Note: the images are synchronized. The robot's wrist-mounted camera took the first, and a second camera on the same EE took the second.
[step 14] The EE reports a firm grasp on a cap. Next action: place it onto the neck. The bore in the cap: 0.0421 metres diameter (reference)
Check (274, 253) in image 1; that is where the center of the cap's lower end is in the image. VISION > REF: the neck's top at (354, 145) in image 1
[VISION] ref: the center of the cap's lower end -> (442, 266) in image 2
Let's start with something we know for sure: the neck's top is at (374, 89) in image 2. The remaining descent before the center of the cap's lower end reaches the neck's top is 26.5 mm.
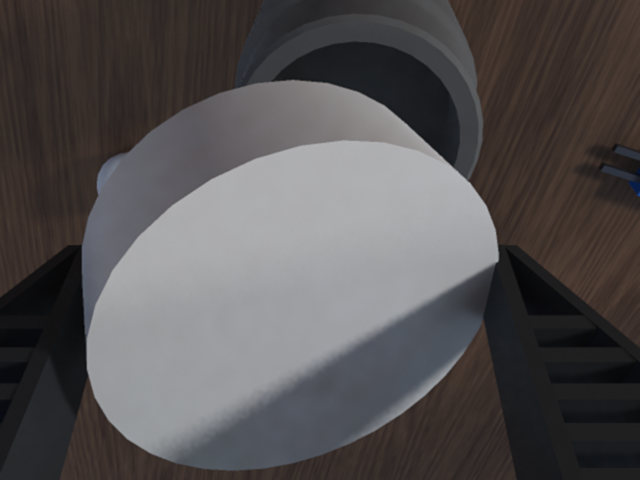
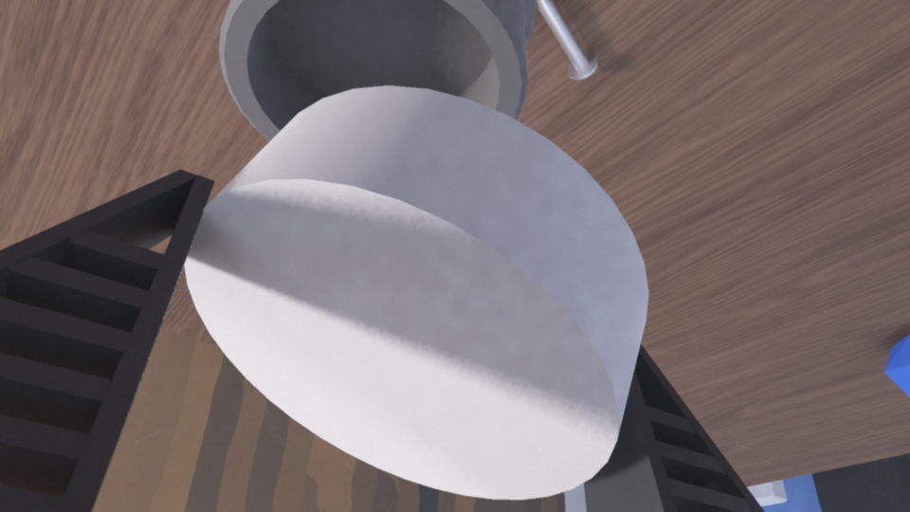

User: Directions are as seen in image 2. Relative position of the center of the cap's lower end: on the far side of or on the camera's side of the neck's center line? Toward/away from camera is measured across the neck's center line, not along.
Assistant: far side

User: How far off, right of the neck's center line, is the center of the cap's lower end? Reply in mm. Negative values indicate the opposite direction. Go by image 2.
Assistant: +11

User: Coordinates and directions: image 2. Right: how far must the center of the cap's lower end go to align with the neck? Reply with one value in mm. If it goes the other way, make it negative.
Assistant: -11

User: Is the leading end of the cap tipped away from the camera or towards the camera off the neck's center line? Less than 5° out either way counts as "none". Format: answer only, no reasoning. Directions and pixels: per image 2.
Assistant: away

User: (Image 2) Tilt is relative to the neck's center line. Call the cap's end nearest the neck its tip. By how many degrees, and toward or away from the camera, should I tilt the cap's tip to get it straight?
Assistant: 8 degrees, toward the camera.

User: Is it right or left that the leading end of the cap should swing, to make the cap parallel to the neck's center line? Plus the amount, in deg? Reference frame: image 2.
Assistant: left, 21°

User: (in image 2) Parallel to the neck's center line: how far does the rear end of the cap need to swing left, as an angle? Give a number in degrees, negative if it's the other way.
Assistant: -21

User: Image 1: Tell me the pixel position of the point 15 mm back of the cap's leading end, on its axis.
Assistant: (311, 331)

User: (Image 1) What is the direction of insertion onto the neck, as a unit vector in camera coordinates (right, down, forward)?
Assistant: [0.04, -0.60, 0.80]

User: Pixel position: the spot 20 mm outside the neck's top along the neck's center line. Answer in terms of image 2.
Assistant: (357, 204)

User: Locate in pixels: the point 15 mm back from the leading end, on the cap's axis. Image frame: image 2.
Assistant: (386, 365)

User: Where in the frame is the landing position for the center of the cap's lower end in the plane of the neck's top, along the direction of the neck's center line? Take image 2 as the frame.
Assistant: (450, 107)

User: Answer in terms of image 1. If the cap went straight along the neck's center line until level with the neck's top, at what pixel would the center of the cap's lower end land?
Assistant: (291, 155)

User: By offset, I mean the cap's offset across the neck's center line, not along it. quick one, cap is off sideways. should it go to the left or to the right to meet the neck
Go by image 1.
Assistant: to the right

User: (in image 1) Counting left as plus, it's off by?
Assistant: 10 mm
